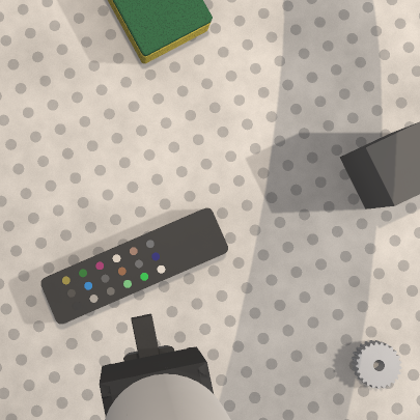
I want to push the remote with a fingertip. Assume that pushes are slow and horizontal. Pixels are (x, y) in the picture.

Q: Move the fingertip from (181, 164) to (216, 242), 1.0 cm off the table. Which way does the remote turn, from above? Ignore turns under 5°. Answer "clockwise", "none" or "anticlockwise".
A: clockwise
